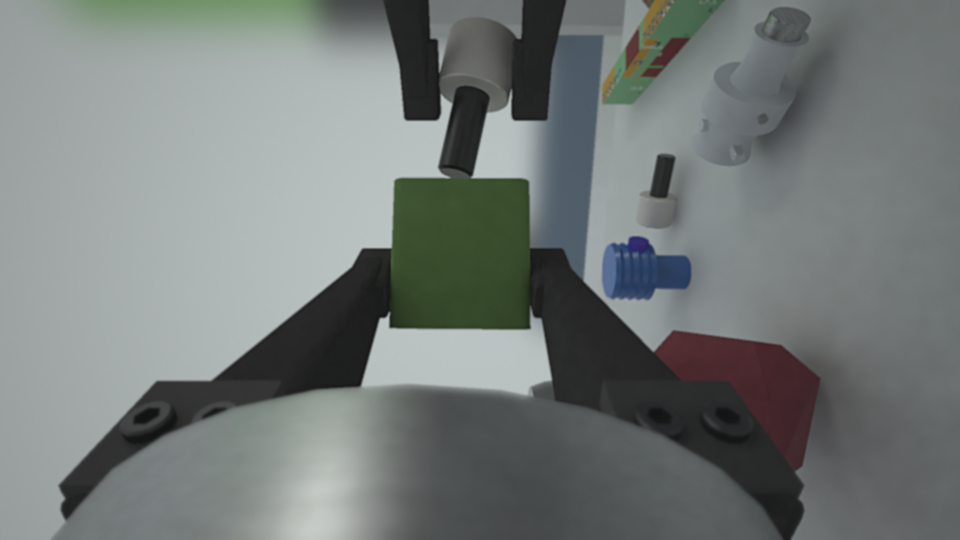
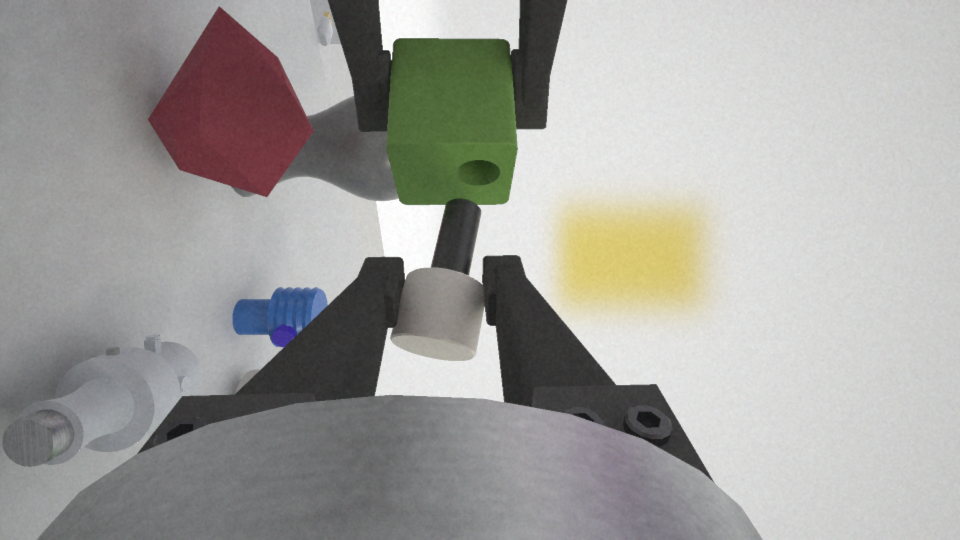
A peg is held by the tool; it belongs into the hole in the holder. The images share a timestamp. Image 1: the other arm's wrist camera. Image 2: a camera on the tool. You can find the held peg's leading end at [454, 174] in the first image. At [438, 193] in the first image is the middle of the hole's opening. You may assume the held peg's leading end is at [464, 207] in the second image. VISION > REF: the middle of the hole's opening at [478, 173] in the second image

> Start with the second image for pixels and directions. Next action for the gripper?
Swing the peg's back end 11° right, pivoting on its tip. Shift the peg 4.6 mm right and 6.0 mm towards the camera. Then slide it straight in.
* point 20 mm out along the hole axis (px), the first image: [439, 129]
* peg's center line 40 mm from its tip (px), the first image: [481, 55]
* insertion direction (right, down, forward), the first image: [-0.01, 0.99, -0.14]
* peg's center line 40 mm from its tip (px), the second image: [436, 331]
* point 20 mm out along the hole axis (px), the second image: [480, 232]
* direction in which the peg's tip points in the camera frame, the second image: [0.17, -0.90, 0.41]
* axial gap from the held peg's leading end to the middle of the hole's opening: 8.1 mm
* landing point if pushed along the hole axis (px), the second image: [463, 184]
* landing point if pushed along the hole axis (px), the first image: [454, 199]
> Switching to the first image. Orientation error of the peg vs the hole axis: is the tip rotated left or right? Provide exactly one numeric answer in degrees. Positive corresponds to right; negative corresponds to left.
-11
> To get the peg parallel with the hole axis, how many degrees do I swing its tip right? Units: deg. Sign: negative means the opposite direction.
11
